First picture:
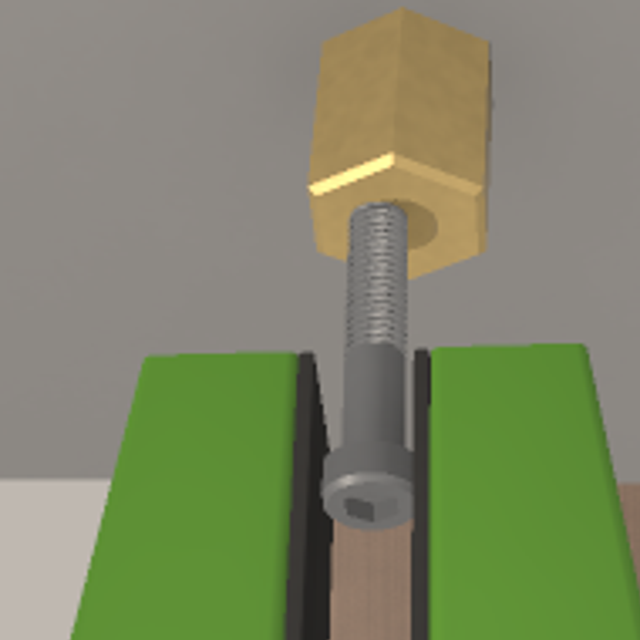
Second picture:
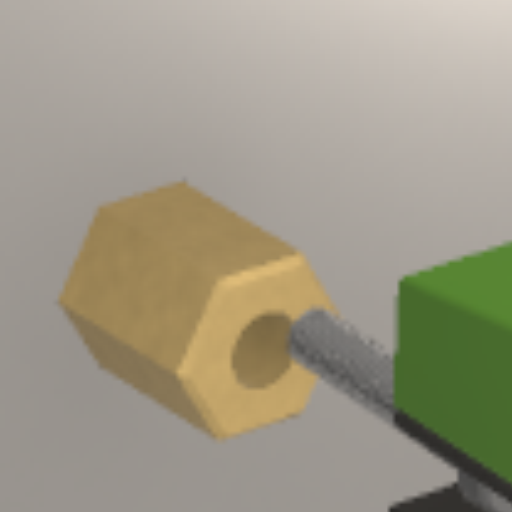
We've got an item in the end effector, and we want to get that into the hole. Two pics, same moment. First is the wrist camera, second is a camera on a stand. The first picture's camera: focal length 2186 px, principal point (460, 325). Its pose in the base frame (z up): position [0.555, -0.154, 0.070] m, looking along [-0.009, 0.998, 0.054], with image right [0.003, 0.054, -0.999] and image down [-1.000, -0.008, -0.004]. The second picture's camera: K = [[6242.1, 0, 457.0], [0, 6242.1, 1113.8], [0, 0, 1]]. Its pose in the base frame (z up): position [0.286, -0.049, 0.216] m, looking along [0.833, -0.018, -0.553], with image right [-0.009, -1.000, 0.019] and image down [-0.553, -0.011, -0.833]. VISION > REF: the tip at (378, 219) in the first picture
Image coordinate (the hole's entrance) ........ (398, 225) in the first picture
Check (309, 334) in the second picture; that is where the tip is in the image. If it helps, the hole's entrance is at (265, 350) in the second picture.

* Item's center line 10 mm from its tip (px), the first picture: (374, 384)
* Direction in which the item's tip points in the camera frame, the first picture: [-0.01, -0.80, 0.60]
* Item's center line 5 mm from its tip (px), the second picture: (371, 375)
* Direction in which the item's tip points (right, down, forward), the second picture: [-0.61, -0.48, 0.63]
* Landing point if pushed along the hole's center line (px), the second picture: (295, 325)
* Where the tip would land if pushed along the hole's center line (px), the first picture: (379, 201)
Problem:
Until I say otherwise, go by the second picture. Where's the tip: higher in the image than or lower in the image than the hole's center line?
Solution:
Higher
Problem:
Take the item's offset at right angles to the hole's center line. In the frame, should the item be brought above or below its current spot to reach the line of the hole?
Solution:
Below
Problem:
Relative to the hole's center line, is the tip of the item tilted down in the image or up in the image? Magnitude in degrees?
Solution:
2° up
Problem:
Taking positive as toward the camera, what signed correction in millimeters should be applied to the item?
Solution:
+1 mm
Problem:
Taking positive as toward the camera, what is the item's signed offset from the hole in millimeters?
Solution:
-1 mm
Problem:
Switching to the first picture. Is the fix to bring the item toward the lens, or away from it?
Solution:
Away from the lens, 2 mm.
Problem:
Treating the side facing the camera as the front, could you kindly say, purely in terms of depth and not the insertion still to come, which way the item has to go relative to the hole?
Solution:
Toward the back
